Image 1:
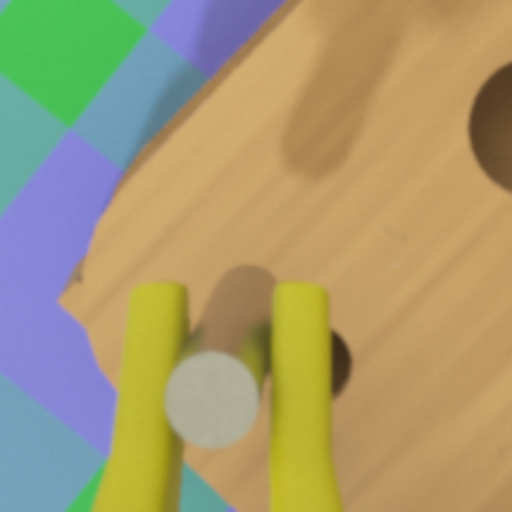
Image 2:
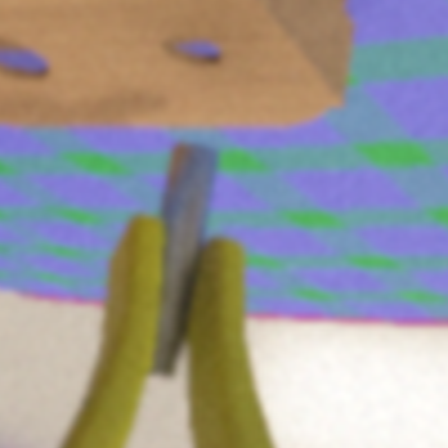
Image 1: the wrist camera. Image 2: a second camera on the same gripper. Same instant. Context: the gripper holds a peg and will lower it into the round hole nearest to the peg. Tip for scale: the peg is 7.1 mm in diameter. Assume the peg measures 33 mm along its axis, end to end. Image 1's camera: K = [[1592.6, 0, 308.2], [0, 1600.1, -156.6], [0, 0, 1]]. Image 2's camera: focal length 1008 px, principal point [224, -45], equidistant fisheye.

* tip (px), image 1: [247, 301]
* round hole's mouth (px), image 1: [310, 365]
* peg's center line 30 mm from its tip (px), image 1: [216, 388]
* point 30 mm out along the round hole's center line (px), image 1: [311, 488]
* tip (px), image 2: [196, 149]
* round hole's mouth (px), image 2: [191, 51]
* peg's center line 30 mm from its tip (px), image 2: [157, 354]
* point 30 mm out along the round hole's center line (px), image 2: [144, 258]
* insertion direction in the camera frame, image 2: [0.19, -0.84, 0.51]
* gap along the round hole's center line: 10 mm
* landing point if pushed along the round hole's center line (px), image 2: [209, 86]
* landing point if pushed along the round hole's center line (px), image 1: [251, 271]
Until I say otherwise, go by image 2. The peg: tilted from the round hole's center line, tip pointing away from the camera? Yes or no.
no
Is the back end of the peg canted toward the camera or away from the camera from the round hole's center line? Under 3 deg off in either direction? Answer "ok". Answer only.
away
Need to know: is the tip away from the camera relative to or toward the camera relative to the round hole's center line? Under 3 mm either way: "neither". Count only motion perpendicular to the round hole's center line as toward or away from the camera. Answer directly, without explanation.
away
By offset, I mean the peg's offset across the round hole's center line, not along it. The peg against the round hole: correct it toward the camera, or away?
toward the camera
